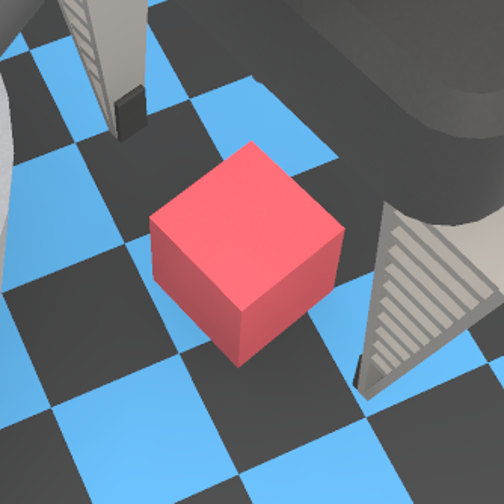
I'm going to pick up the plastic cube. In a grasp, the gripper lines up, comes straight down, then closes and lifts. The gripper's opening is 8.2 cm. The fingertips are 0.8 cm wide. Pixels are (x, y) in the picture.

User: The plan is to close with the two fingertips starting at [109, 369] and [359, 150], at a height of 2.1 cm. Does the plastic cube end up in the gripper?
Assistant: Yes.
